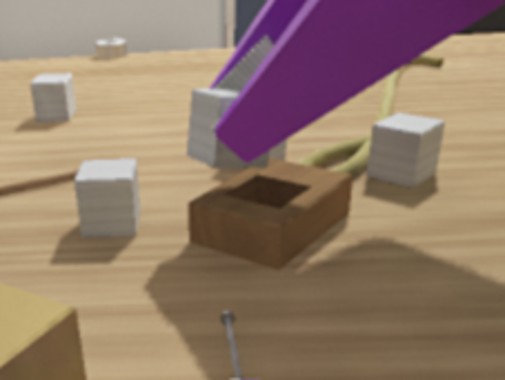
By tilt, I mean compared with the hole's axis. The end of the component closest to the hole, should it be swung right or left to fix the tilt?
It should be swung right.

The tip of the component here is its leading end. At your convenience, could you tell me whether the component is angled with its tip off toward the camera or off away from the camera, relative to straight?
Toward

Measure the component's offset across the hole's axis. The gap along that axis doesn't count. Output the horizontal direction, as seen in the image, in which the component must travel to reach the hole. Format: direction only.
right

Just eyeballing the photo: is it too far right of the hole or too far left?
It's too far left.

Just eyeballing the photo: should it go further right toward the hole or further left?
It should go further right.
